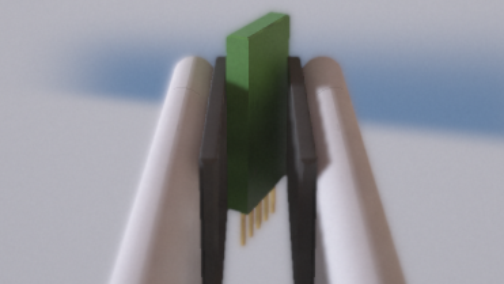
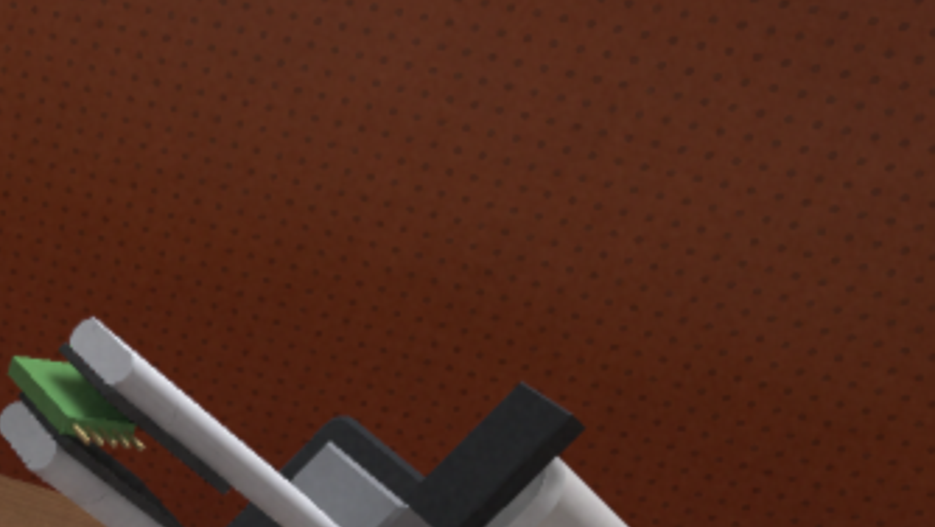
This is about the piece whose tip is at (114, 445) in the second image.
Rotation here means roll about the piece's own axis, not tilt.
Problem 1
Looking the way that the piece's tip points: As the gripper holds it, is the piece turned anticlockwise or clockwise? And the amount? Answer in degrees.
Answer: Clockwise, 27 degrees
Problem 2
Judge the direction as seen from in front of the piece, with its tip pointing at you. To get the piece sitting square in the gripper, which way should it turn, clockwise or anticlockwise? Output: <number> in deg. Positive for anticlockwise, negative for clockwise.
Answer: -27
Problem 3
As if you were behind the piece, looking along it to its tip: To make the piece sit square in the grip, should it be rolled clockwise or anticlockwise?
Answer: Anticlockwise
